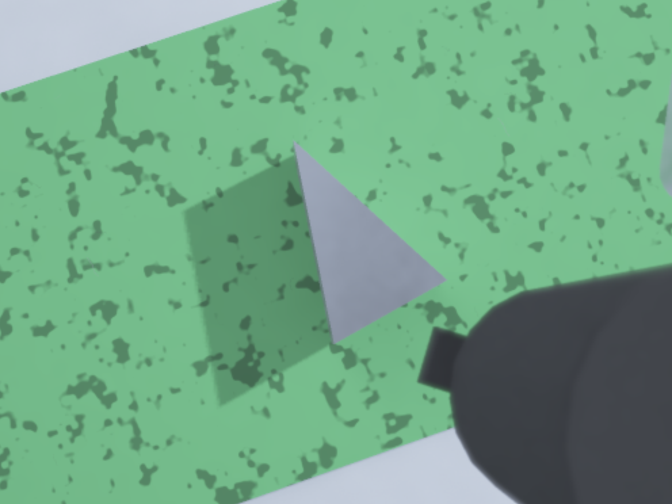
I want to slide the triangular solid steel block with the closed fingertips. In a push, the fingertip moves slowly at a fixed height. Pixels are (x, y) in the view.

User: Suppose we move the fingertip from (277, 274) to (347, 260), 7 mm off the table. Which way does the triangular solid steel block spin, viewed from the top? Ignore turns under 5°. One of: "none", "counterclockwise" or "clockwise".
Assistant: none
